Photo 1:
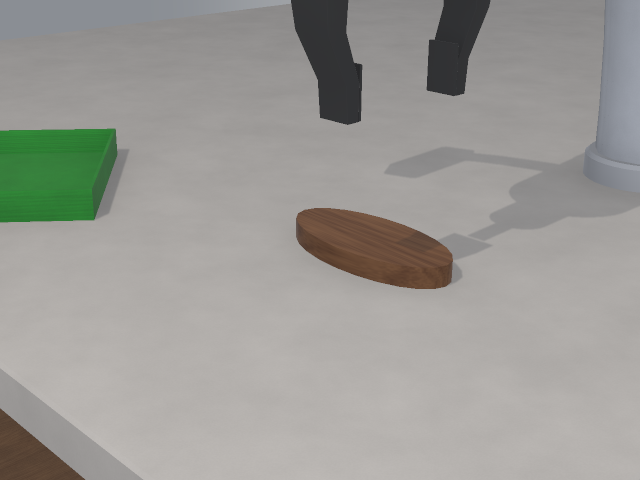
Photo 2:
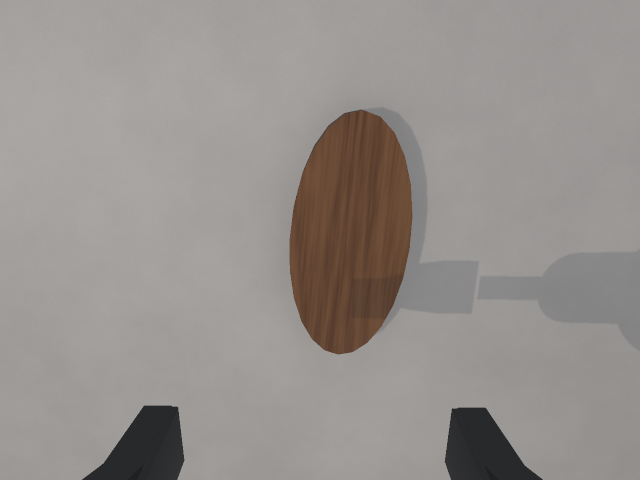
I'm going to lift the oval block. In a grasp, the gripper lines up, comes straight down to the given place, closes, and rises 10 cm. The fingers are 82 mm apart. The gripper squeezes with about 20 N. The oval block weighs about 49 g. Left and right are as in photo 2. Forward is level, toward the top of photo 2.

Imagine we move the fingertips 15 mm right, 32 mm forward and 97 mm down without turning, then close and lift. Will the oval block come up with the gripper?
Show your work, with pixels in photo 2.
Open fingertips: [265, 236] and [428, 237]
Their height above the table: 9 mm
Way in: clear.
The fingers overlap it by 5 mm from their tips.
Width at the pads: 59 mm
Once gripped, the pads press on it head-on.
Weight: about 49 g
Center of mass: [348, 239], 2 mm horizontally from the middle of where it's gripped
The pads can hold that.
Answer: Yes.

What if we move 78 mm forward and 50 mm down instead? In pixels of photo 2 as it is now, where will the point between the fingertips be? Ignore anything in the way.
[315, 157]

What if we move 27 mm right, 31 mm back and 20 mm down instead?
[386, 458]

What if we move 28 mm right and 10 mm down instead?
[399, 412]
